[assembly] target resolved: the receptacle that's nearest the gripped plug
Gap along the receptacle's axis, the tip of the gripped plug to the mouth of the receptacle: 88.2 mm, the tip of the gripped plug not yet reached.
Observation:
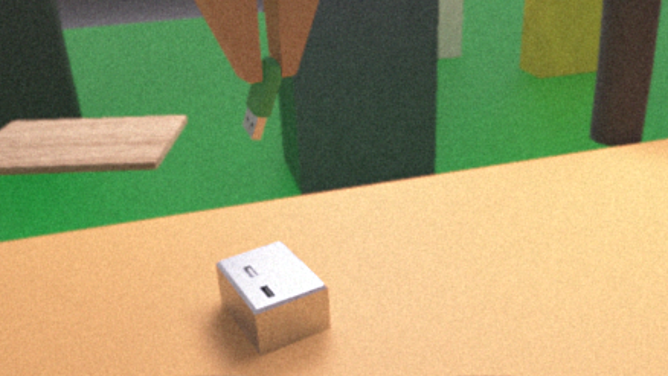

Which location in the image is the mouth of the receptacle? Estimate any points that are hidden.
(267, 291)
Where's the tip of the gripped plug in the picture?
(251, 132)
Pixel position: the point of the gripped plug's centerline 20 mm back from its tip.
(262, 94)
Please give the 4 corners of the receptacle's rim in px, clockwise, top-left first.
(258, 287), (266, 284), (276, 295), (268, 299)
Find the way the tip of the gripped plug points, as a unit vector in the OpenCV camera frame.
[-0.32, 0.80, 0.50]
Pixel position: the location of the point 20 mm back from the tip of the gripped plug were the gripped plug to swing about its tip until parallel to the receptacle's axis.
(246, 90)
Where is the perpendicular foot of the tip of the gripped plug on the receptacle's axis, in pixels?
(250, 133)
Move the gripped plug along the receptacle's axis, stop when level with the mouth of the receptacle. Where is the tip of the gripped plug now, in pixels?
(268, 289)
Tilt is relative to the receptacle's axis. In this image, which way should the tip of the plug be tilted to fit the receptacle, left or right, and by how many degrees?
Right, 19.4 degrees
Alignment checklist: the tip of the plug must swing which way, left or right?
right
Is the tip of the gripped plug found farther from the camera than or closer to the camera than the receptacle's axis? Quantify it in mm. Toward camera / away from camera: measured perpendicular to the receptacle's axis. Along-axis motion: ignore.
1.5 mm farther
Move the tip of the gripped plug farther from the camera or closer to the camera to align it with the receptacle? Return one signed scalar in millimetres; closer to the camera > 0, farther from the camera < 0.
1.5
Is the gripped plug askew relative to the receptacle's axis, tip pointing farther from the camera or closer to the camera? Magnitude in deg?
10.4° farther
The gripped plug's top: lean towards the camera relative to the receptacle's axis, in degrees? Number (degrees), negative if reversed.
10.4
